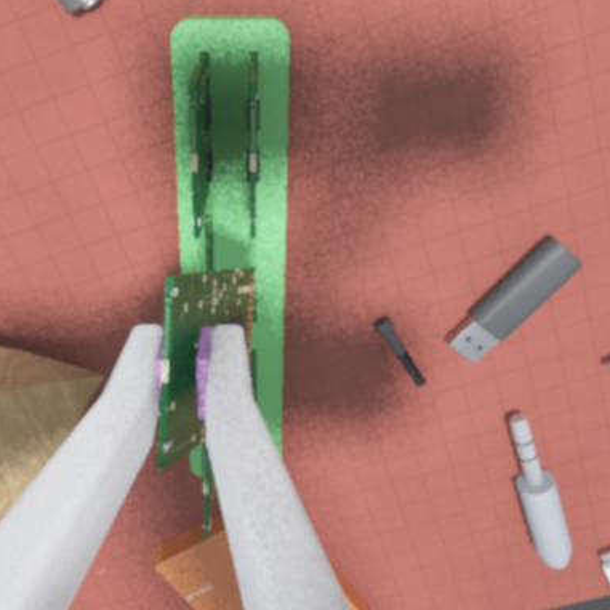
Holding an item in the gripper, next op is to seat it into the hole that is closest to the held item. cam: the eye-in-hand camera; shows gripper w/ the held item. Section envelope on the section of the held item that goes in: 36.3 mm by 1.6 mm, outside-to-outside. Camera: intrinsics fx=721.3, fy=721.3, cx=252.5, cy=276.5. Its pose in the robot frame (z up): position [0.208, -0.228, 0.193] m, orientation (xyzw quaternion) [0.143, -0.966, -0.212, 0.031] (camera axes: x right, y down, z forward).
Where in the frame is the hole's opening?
(253, 270)

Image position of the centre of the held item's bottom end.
(248, 338)

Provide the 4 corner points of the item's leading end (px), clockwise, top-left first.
(249, 266), (255, 267), (247, 409), (241, 409)

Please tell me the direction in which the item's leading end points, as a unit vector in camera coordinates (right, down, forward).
[0.29, -0.04, 0.96]

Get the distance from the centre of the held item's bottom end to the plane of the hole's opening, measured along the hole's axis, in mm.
45.5 mm

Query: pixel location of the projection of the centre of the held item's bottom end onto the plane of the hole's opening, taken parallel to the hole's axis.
(249, 265)

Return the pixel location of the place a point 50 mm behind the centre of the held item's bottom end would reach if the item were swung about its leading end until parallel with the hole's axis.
(246, 469)

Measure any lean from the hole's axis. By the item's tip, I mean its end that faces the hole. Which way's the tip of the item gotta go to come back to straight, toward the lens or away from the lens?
Toward

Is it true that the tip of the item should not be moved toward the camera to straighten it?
No

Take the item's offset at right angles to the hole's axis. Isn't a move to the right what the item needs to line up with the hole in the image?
Yes

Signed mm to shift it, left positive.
-1.2 mm

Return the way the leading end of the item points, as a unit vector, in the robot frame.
[-0.38, 0.26, -0.89]

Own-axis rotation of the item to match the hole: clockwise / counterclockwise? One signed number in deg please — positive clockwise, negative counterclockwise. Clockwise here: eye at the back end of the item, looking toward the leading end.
0

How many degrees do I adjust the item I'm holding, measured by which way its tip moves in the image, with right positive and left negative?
-17°

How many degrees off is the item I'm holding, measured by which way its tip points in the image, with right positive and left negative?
17°

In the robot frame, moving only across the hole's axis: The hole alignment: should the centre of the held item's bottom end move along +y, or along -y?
+y

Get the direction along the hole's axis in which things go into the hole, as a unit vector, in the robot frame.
[0.00, 0.00, -1.00]
